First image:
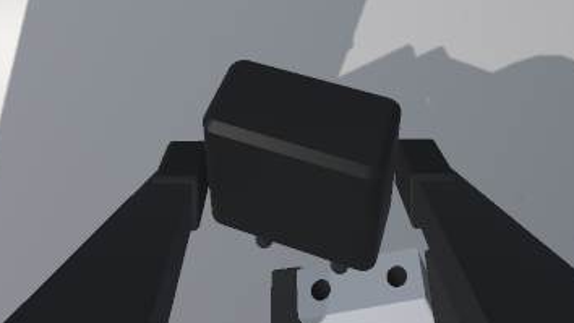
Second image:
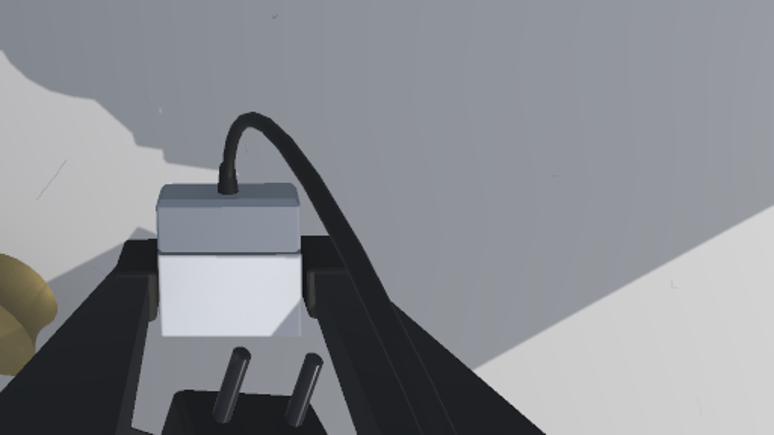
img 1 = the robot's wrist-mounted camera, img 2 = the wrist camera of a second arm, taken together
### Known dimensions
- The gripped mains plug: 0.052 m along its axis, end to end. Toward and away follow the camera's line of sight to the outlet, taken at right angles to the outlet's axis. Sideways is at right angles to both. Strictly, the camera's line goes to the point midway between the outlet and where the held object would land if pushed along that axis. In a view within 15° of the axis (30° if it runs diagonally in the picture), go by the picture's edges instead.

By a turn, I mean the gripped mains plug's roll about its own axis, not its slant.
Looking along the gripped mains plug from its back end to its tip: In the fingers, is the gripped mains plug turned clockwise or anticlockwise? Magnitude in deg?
clockwise, 20.0°
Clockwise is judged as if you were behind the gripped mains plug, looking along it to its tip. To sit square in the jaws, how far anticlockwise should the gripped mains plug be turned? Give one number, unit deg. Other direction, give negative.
20.0
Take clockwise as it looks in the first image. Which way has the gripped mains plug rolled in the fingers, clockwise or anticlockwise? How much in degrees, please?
clockwise, 20.0°
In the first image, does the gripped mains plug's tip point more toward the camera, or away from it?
away
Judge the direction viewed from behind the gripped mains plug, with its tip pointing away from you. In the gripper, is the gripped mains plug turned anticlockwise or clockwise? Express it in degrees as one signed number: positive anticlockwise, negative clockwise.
-20.0
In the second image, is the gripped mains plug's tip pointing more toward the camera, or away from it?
toward
